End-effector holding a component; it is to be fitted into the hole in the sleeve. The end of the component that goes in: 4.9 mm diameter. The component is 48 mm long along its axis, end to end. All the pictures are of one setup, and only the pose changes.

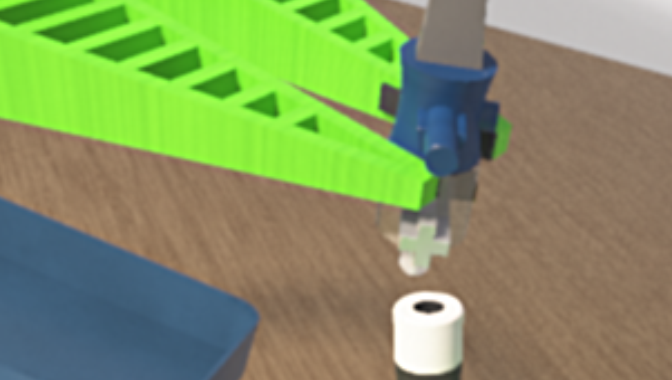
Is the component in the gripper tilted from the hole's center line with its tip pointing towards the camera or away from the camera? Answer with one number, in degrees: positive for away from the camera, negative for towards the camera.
+11
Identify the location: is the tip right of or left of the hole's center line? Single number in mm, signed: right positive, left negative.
-2
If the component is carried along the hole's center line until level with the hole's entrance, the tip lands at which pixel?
(414, 300)

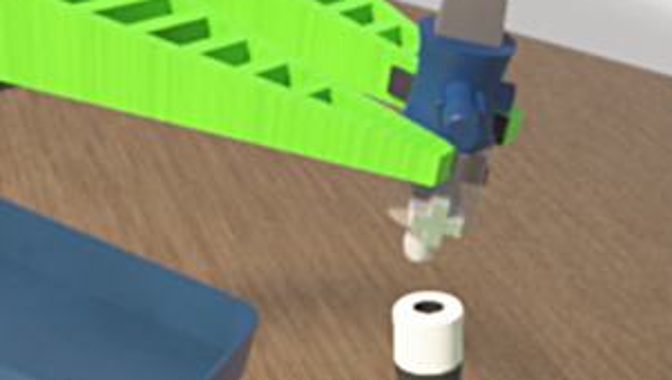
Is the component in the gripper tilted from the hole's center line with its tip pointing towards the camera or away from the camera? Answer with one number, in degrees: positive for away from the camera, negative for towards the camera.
+8
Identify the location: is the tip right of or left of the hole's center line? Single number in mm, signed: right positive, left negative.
-2
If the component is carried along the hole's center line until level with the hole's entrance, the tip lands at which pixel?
(418, 304)

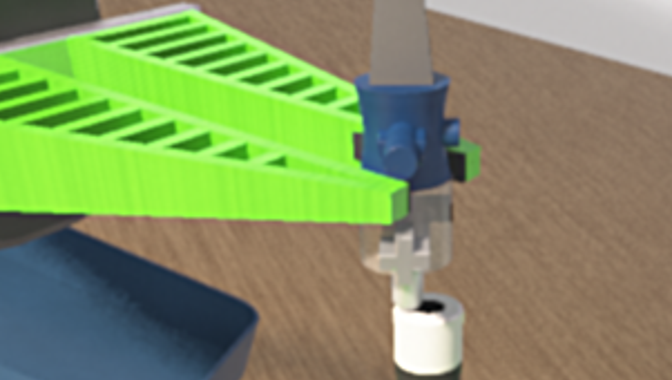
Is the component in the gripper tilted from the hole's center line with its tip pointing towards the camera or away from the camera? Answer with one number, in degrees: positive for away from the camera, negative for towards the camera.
0
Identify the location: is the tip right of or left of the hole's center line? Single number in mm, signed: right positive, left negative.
-3
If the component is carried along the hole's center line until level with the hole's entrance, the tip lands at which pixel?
(408, 309)

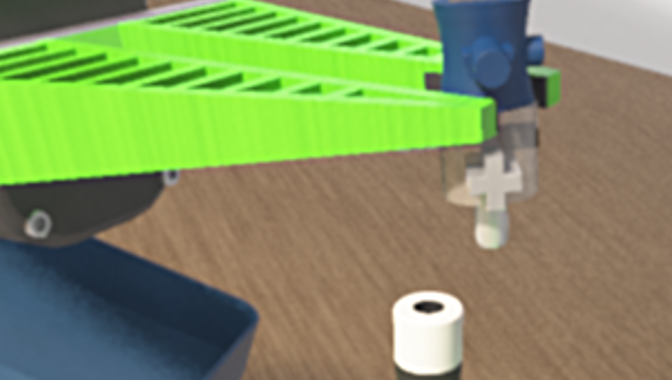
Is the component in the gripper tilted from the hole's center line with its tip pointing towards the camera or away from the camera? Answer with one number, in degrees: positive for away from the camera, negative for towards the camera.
-3
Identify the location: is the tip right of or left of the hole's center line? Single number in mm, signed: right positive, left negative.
+10
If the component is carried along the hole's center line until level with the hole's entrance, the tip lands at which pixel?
(489, 312)

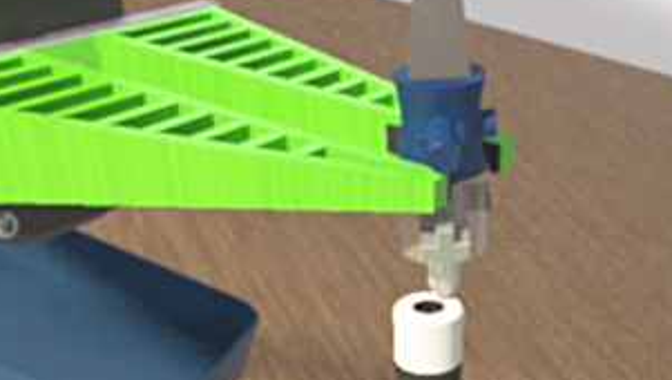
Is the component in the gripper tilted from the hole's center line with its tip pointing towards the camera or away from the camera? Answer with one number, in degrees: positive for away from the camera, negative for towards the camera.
+3
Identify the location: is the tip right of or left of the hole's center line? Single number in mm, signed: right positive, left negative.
+3
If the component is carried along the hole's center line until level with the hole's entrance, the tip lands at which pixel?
(444, 297)

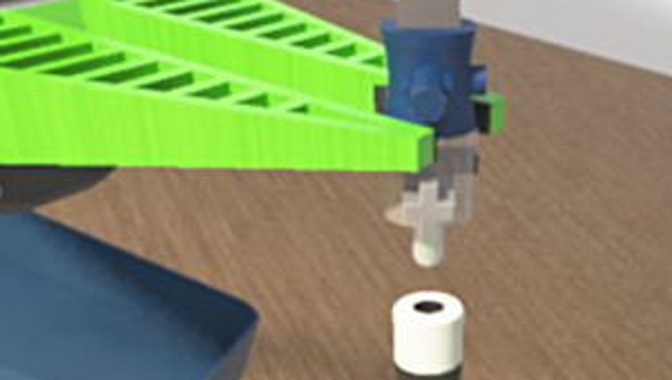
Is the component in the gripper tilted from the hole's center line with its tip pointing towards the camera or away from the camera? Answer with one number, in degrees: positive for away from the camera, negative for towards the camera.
0
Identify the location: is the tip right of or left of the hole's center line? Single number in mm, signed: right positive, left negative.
0
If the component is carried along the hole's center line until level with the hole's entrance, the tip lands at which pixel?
(428, 306)

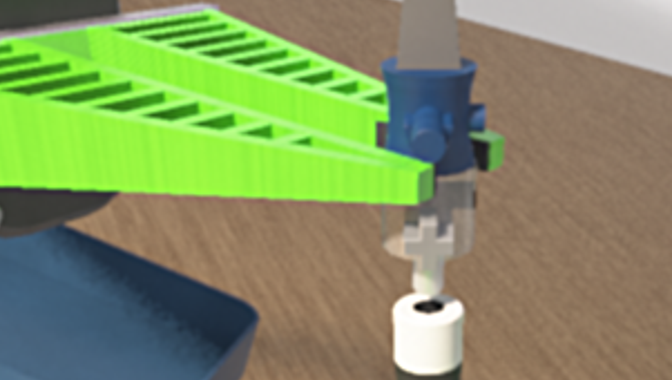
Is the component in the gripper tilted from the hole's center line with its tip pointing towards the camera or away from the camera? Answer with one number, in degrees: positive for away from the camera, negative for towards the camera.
0
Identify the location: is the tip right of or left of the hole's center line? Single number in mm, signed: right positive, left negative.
0
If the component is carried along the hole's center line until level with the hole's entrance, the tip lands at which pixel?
(428, 306)

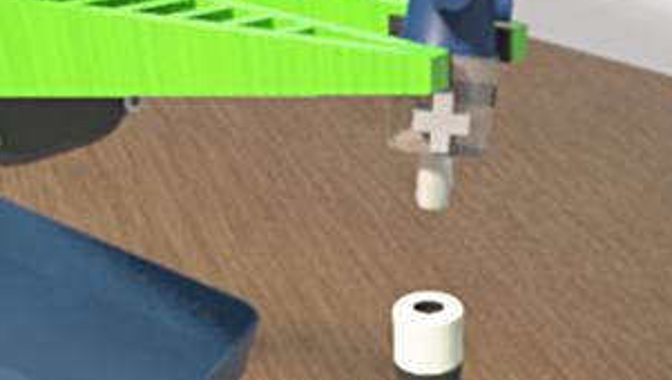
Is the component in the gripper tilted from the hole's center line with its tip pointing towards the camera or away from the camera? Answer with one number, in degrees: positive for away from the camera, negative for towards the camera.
-10
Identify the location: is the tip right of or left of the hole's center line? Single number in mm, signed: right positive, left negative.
+1
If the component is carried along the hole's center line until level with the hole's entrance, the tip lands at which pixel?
(432, 324)
